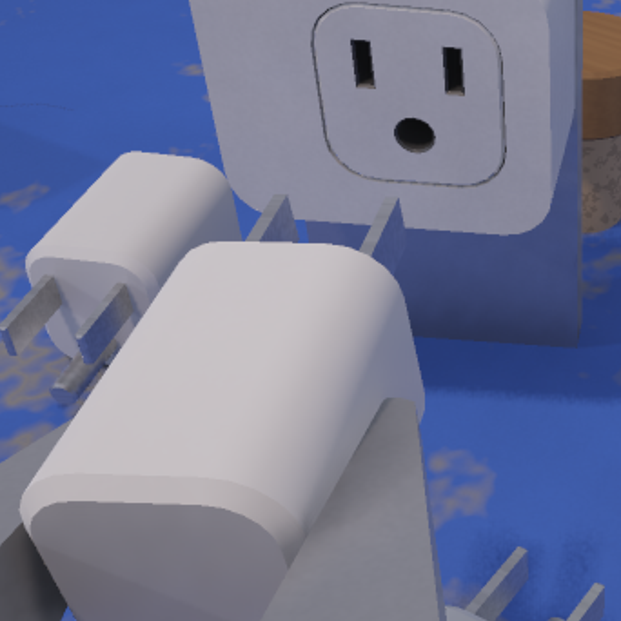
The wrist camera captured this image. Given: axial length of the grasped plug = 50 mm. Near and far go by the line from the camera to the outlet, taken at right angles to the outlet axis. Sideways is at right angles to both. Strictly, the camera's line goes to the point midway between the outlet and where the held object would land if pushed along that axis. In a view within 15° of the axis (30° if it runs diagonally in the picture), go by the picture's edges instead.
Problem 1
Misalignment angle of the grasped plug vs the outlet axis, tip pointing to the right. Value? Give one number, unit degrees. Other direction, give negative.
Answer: 1
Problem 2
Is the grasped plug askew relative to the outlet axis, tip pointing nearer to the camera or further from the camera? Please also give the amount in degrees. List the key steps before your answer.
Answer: If it were straight, the grasped plug would be seen about 40° from end-on
It's seen about 41° from end-on
Its tail end leans 41 - 40 = 1° further from the camera, so its tip points nearer to the camera
=> nearer, 1°
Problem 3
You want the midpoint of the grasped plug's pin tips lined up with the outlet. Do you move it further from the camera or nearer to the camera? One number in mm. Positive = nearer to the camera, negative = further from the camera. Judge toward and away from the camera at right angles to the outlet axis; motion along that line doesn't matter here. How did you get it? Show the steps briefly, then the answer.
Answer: Tip at [351, 252], outlet at [411, 100]
Gap along the axis ≈ 38.7 mm
Pushed straight in, it lands at [424, 94]
Its miss has a component of 10.8 px nearer to the camera
Scale that way ≈ 5.89 px/mm
Offset = 10.8 / 5.89 = 1.8 mm
=> -1.8
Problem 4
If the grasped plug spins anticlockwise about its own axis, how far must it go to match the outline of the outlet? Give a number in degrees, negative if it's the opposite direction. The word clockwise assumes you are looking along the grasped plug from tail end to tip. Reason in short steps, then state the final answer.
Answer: Across its tip, its midline runs from [291, 250] to [411, 253]
Matched to the outlet, that would run from [290, 246] to [411, 257]
So it's rolled about 4° anticlockwise
=> -4
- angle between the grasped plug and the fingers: 4°
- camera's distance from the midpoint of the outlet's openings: 18.1 cm
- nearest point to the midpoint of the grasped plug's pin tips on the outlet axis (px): [335, 258]
